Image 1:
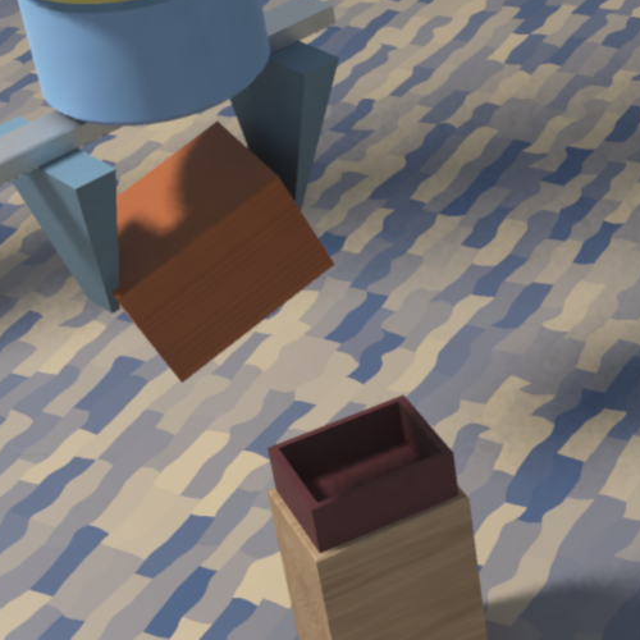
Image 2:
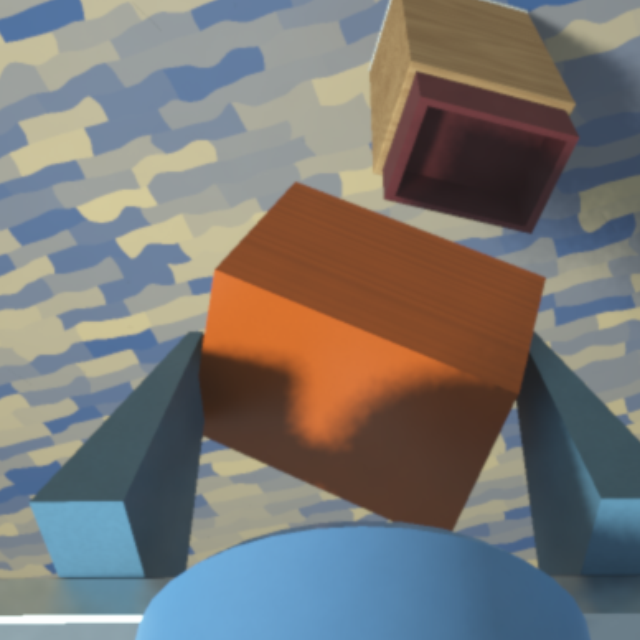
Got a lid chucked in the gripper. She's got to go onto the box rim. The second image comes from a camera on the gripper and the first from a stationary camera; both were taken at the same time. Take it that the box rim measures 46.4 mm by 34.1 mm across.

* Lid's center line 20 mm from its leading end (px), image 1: [194, 242]
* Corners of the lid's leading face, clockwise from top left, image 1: [129, 317], [273, 206], [335, 265], [182, 383]

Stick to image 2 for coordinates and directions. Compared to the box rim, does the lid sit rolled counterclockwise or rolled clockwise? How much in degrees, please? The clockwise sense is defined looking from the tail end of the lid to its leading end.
3 deg counterclockwise

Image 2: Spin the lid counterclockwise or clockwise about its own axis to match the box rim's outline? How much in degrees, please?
3 deg clockwise

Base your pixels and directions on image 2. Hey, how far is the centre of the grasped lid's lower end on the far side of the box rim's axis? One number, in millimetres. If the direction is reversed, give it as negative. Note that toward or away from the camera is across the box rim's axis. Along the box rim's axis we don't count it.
-13.8

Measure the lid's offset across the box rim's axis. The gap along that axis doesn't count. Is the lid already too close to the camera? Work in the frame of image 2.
Yes
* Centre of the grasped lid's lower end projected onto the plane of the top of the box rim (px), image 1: [270, 483]
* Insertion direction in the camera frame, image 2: [0.00, -0.57, 0.82]
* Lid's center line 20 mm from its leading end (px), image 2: [361, 364]
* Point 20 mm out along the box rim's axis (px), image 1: [350, 397]
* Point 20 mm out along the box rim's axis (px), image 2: [489, 208]
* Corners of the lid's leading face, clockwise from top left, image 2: [296, 180], [546, 276], [482, 417], [265, 326]

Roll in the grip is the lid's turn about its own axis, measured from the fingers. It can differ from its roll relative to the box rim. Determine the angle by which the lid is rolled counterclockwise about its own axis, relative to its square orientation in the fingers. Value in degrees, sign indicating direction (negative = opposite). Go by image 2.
-14
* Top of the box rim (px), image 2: [479, 169]

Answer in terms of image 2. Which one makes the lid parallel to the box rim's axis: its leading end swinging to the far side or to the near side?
Near side

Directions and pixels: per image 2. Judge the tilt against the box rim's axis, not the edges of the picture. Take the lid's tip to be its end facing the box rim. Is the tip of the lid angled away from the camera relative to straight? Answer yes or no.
yes
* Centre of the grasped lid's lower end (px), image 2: [392, 304]
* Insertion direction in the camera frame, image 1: [0.11, 0.82, 0.57]
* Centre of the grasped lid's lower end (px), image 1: [229, 291]
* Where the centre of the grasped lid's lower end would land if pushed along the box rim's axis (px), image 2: [383, 142]

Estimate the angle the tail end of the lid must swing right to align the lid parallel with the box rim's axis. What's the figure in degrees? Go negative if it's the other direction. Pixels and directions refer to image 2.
18

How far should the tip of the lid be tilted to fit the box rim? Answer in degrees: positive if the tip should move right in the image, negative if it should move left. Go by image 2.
-18°
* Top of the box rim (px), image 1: [359, 450]

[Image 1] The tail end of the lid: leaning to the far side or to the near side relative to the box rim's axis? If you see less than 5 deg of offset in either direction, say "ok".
Near side
